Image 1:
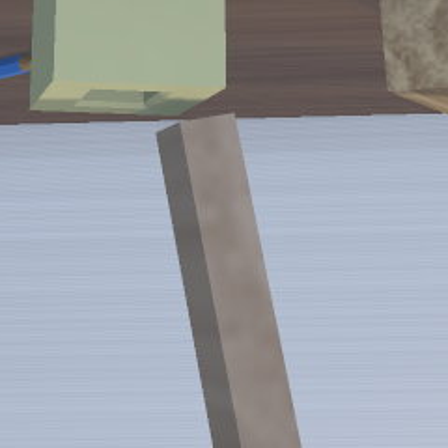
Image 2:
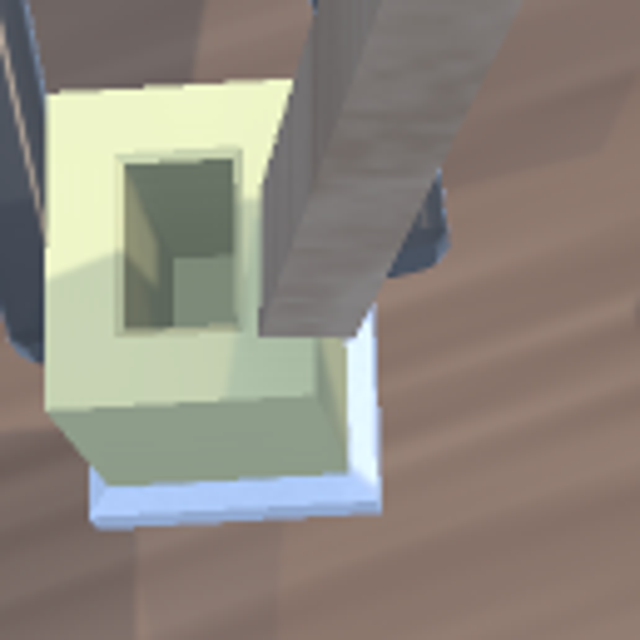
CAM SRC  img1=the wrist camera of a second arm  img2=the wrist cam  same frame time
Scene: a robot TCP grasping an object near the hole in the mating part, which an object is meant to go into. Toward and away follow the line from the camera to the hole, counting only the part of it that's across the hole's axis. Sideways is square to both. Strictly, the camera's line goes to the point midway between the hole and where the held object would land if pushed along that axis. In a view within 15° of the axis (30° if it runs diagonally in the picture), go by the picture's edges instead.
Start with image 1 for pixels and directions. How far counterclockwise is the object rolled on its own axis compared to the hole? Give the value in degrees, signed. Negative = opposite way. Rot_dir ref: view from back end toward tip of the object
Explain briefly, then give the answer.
Across its tip, its midline runs from (167, 127) to (219, 118)
Matched to the hole, that would run from (166, 127) to (220, 118)
So it's rolled about 2° clockwise
Answer: -2

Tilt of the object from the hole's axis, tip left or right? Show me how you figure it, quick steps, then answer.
Tip at (193, 123)
20 mm back along its center line: (236, 347)
If it were straight, that would be at (194, 352)
The difference has a component of 42.6 px right
At about 11.34 px/mm, that's 42.6 / 11.34 = 3.8 mm
Its back end leans asin(3.8 / 20) = 11° that way, so its tip points left
Answer: Left

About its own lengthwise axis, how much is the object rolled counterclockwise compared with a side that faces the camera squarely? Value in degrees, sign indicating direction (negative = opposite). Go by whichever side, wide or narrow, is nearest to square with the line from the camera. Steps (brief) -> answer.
Across its tip, its midline runs from (167, 127) to (219, 118)
Square to the camera, that would run from (166, 128) to (221, 117)
So it's rolled about 18° clockwise
Answer: -18

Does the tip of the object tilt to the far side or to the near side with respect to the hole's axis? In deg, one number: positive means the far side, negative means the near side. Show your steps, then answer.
If it were straight, the object would be seen about 83° from end-on
It's seen about 86° from end-on
Its back end leans 86 - 83 = 3° to the far side, so its tip points to the near side
Answer: -3

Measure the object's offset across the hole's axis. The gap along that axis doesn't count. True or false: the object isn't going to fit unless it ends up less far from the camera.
True

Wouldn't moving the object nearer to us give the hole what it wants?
Yes
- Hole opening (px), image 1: (121, 99)
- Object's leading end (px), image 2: (308, 260)
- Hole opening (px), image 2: (178, 241)
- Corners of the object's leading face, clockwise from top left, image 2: (261, 183), (356, 186), (355, 339), (258, 336)
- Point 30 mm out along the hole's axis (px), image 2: (89, 69)
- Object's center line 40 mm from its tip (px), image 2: (402, 21)
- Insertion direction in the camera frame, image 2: [0.04, 0.37, 0.93]
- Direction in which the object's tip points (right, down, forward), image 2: [-0.16, 0.36, 0.92]
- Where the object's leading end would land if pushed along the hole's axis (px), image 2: (310, 268)
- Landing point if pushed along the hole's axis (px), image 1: (193, 105)

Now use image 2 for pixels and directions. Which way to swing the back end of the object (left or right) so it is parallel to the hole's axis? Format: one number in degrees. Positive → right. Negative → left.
-10

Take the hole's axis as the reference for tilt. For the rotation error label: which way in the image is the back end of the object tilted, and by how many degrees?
Right, 10°
